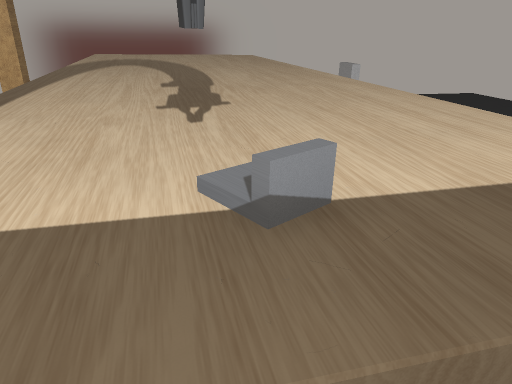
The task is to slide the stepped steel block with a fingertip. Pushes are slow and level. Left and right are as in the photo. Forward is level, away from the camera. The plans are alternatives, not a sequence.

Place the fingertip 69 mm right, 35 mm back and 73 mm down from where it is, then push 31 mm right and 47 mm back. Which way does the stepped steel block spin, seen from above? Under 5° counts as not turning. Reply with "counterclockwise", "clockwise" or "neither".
clockwise

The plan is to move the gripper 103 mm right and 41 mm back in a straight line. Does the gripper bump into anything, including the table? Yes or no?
No

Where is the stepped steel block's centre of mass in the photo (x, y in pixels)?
(273, 183)

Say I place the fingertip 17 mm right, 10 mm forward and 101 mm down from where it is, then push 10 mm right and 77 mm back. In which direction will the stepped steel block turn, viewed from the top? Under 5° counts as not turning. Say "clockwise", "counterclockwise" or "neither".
counterclockwise

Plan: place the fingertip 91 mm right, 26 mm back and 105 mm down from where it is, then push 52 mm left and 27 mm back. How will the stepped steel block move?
It slides, and turns counterclockwise by about 45° (seen from above).

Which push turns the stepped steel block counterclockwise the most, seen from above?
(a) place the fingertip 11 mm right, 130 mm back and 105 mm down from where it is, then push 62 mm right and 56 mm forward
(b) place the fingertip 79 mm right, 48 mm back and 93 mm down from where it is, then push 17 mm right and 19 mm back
(a)
